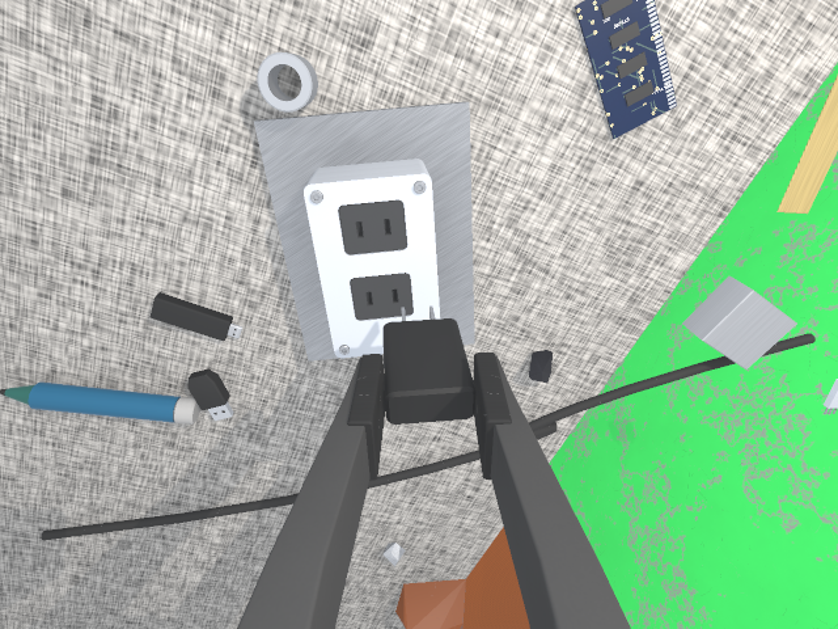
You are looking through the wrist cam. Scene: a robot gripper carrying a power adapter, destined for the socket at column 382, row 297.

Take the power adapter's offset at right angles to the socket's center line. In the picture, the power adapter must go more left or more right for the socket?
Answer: More left
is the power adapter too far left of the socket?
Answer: no
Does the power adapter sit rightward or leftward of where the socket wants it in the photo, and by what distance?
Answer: Rightward, 15.8 mm
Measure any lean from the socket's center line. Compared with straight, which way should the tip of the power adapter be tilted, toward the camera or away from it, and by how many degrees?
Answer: Away from the camera, 5°
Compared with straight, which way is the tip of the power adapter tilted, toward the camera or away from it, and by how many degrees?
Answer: Toward the camera, 5°
